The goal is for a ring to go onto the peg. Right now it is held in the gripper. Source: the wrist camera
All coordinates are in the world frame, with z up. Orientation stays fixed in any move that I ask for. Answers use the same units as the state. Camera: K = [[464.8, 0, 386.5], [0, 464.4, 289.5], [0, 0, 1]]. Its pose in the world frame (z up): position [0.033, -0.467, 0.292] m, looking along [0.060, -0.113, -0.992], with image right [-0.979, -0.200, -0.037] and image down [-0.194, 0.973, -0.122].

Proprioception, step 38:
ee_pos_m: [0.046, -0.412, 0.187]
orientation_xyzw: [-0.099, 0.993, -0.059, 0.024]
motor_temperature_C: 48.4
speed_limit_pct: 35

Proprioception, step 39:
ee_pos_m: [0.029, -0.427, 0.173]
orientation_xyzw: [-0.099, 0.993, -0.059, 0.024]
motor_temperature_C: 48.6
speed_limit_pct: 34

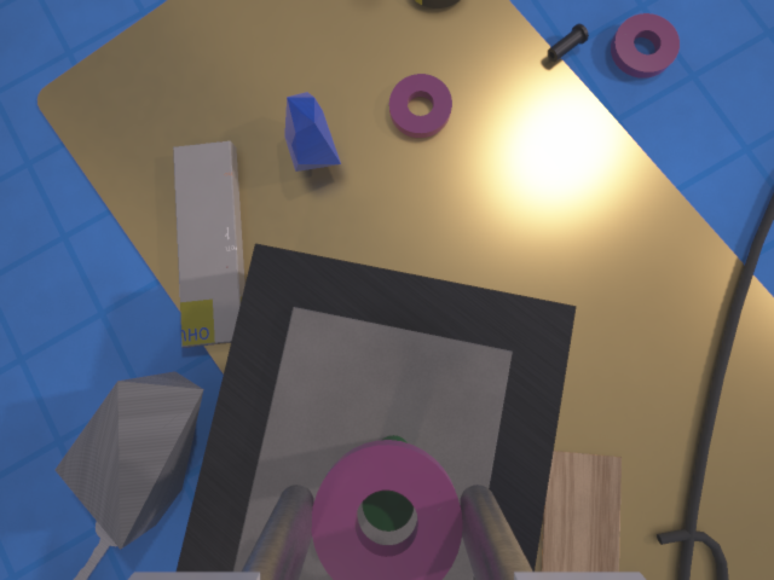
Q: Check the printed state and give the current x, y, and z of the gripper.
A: [0.029, -0.427, 0.173]
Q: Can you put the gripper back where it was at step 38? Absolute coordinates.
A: [0.046, -0.412, 0.187]
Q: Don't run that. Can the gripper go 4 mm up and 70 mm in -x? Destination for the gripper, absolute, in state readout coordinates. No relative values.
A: [-0.041, -0.427, 0.177]
